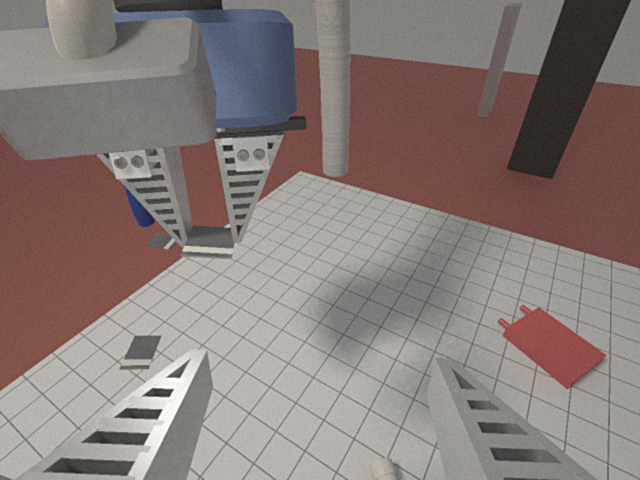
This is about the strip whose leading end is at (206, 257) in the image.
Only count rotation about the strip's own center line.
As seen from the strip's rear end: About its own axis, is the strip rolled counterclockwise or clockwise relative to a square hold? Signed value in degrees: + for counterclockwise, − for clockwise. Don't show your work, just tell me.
9

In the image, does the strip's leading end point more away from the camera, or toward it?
Toward

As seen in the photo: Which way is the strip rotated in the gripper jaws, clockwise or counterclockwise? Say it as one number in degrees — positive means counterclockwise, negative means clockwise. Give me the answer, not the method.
-9
